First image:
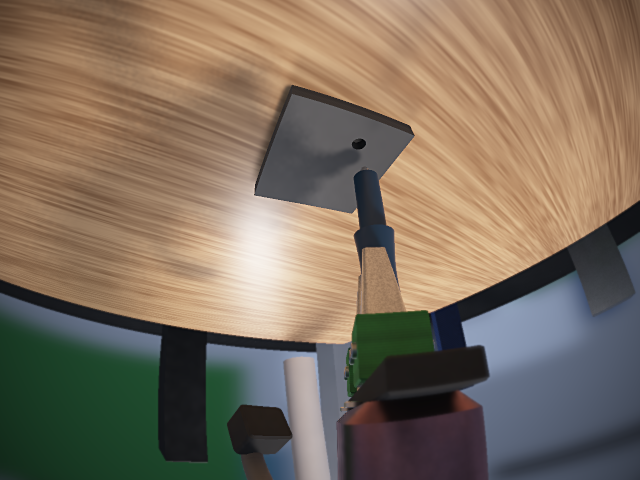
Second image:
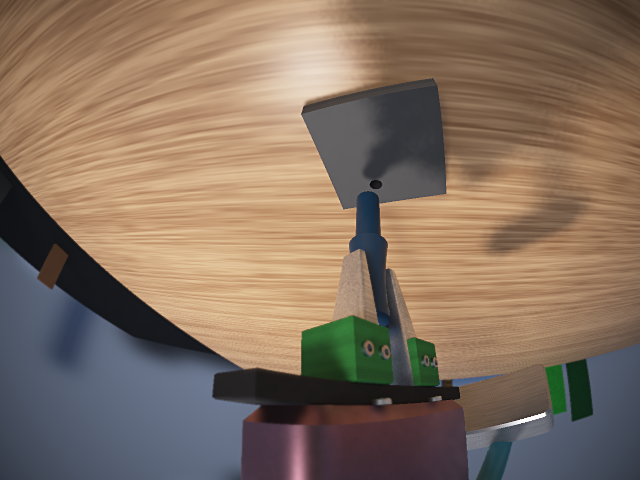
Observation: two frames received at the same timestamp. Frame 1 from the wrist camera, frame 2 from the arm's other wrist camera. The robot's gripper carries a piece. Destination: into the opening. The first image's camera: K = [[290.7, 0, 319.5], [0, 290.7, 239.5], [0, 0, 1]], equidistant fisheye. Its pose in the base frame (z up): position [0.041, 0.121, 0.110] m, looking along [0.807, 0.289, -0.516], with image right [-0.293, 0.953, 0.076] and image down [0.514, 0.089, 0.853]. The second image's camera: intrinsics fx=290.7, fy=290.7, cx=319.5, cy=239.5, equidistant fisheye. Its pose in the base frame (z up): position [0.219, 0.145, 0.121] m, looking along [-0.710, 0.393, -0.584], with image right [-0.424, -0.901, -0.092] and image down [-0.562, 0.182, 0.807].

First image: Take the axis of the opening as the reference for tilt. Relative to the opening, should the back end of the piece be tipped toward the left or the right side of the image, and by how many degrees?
Toward the right side, 4 degrees
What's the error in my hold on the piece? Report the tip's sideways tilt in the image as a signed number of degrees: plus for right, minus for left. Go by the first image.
4°
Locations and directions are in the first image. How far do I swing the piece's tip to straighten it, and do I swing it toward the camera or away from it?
3°, away from the camera
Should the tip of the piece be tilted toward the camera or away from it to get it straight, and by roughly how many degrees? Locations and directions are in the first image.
Away from the camera, 3°
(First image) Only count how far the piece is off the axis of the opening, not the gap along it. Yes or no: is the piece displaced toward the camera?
No
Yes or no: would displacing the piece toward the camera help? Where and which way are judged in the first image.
Yes
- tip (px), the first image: x=364, y=168
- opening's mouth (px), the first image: x=358, y=144
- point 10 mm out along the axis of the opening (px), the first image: x=362, y=158
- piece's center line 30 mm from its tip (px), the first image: x=372, y=225
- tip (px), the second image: x=367, y=192
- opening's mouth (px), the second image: x=376, y=184
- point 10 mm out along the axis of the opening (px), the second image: x=376, y=198
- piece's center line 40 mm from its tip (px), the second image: x=368, y=257
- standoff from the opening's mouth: 10.3 mm
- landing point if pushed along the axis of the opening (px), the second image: x=367, y=178
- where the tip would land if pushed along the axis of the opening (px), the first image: x=360, y=153
